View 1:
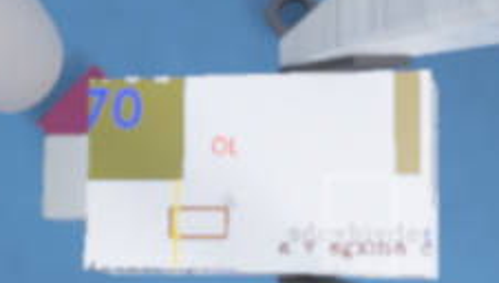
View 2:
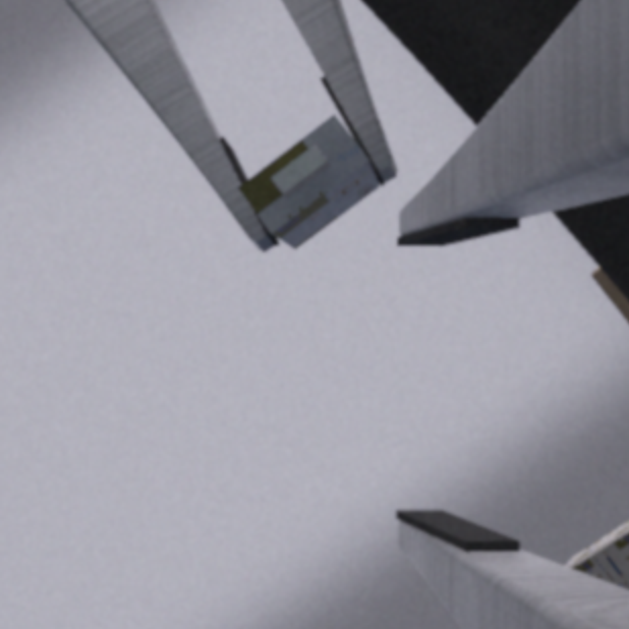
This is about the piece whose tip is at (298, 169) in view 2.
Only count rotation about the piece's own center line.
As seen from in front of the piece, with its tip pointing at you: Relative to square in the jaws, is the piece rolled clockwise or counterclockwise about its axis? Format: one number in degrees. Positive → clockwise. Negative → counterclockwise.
-7
